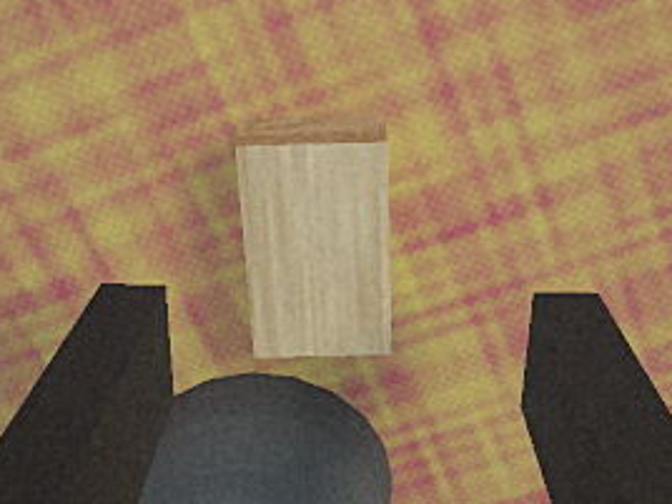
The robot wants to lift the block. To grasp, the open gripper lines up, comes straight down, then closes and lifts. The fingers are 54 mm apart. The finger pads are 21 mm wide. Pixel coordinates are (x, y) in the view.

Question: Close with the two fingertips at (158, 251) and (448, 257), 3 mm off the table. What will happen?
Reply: It's held firmly, and lifts cleanly.
